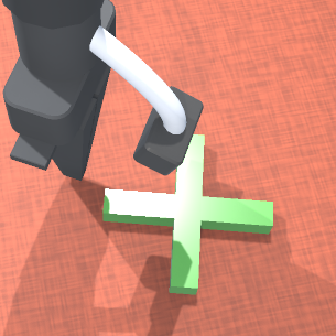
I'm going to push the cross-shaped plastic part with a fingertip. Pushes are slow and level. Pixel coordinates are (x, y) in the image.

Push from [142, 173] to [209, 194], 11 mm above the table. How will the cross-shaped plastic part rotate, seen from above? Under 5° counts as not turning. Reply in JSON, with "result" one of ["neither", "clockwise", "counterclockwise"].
{"result": "clockwise"}
